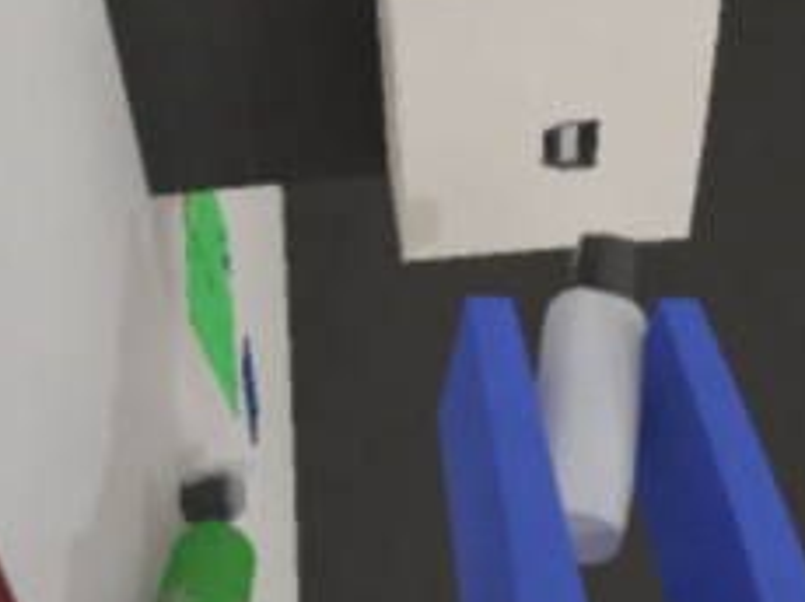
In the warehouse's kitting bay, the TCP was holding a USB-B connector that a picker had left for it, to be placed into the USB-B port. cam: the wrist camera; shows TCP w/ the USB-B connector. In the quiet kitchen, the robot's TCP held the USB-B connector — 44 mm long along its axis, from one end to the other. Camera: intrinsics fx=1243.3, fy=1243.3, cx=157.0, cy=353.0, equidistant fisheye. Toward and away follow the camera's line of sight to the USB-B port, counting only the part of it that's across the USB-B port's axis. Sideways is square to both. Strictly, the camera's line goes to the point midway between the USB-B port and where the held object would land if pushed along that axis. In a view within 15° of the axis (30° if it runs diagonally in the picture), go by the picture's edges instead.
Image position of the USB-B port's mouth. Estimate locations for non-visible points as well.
[570, 146]

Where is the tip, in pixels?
[602, 253]

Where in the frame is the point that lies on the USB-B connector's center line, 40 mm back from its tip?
[573, 502]

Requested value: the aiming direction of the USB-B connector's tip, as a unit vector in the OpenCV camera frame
[0.31, -0.74, 0.60]

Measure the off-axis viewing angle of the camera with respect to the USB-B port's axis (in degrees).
40°

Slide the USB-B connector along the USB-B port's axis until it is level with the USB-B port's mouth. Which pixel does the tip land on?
[567, 141]

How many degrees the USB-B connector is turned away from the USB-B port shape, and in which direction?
10° clockwise

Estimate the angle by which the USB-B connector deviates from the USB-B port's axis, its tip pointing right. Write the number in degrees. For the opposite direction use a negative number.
15

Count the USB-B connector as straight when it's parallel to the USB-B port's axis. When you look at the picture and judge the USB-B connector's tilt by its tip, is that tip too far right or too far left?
The tip is too far right.

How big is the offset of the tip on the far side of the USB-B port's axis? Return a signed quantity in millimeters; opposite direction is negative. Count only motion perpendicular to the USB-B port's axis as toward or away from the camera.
-1.0
